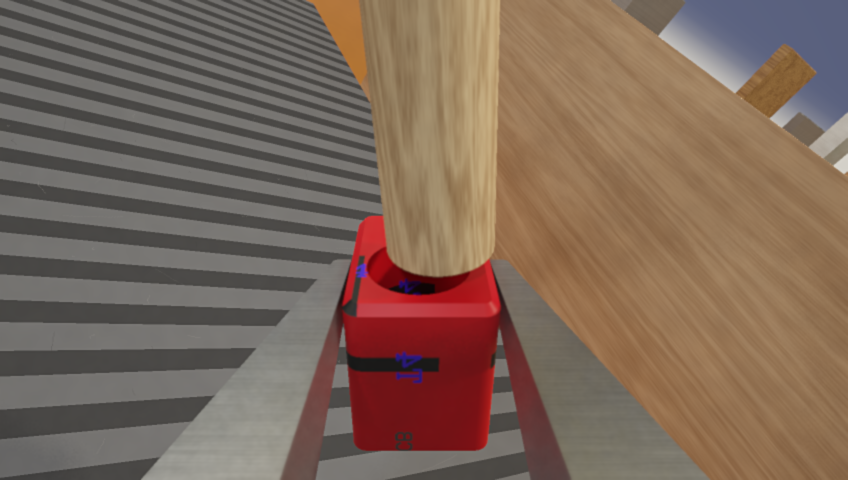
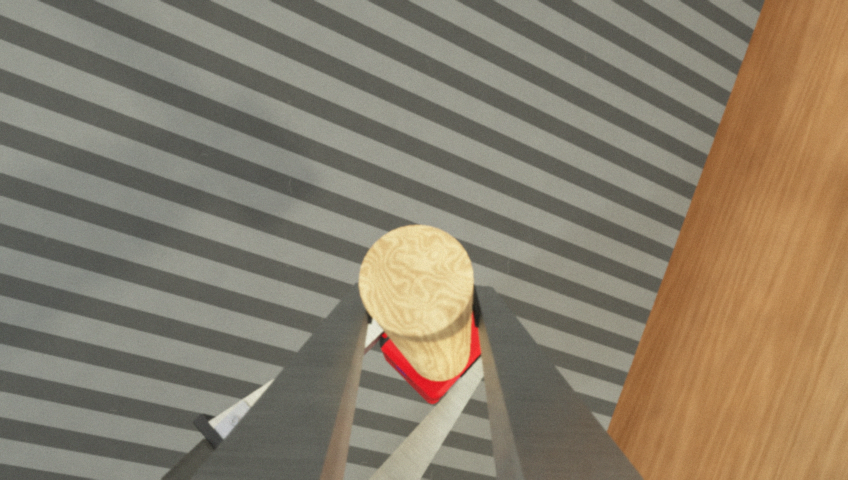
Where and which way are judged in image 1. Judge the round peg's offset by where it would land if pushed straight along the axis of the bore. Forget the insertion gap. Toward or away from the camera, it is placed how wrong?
Too much toward the camera
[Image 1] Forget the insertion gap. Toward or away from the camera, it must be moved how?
Away from the camera
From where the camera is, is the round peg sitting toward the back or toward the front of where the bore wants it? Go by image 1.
front
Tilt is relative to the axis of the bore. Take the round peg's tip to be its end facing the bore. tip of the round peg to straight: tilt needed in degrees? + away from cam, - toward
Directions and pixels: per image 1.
-4°
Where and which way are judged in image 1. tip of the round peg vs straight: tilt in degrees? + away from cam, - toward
+4°
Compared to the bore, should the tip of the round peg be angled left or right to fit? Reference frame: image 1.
Left.
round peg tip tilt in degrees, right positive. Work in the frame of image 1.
4
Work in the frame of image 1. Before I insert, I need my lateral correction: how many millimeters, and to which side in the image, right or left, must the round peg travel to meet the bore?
6 mm, left
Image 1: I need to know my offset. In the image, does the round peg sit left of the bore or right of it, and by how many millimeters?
Right of it, 6 mm
